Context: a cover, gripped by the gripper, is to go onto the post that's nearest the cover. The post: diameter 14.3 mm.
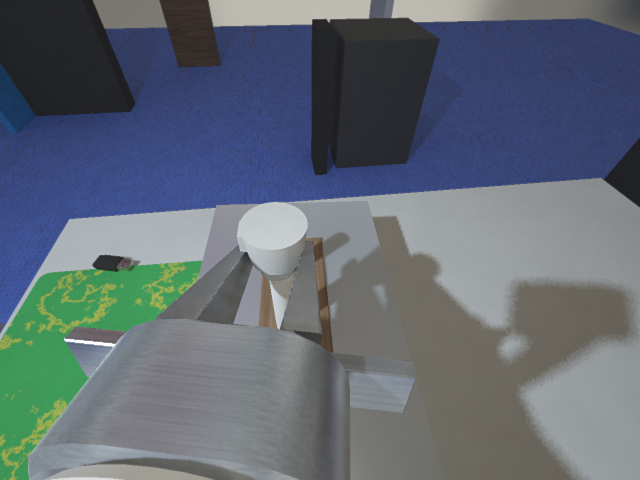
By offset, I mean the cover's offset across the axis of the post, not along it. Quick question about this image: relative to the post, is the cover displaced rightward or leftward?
It's displaced leftward.

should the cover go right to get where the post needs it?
yes

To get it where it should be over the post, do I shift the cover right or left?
right

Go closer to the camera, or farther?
Farther.

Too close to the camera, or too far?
Too close.
